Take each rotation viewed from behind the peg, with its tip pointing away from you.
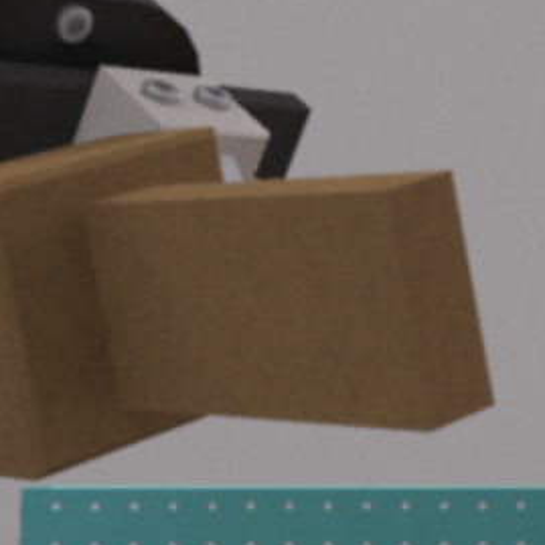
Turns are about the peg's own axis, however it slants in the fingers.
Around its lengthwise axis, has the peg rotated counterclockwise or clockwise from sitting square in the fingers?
Clockwise
